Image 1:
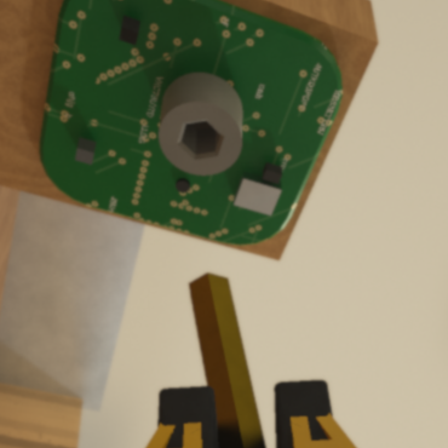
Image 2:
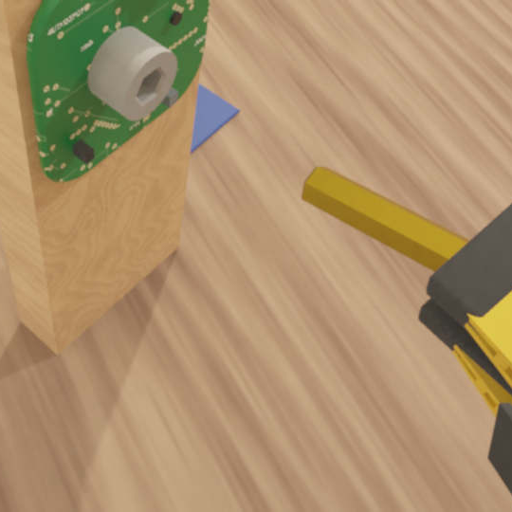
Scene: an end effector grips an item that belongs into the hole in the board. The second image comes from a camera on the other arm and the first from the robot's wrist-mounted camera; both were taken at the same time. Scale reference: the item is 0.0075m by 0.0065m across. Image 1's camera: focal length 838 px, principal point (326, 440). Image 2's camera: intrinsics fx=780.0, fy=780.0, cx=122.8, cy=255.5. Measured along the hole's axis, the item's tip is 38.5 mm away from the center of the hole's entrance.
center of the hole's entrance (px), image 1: (200, 140)
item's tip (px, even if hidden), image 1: (208, 286)
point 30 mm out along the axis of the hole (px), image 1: (194, 243)
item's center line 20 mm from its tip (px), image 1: (228, 381)
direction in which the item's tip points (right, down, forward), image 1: [-0.22, -0.81, 0.54]
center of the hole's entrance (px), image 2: (150, 86)
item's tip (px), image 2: (312, 182)
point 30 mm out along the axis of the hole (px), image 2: (268, 169)
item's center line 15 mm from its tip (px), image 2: (385, 221)
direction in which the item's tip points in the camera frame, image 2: [-0.70, -0.49, 0.52]
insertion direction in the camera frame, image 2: [-0.72, -0.59, 0.37]
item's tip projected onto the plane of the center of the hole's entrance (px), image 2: (154, 73)
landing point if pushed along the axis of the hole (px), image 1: (215, 148)

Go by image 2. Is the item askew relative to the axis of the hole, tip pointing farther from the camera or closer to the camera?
farther

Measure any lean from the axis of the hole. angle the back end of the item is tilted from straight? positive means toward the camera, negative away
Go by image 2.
+8.4°

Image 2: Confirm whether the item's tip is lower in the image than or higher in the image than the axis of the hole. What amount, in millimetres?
2.6 mm higher

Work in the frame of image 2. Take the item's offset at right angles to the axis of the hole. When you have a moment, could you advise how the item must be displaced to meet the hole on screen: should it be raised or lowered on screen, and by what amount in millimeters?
Lowered, 2.6 mm

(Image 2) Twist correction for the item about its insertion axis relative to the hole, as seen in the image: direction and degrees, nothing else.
clockwise 20.0°

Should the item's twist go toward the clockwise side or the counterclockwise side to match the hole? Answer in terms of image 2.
clockwise

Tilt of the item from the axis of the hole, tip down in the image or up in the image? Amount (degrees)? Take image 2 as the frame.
6.2° down

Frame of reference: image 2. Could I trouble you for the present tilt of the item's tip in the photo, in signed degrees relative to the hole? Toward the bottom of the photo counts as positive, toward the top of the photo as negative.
+6.2°

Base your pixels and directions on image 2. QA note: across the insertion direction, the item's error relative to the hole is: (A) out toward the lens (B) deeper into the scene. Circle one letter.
A

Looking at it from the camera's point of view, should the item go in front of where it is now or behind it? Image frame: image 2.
behind
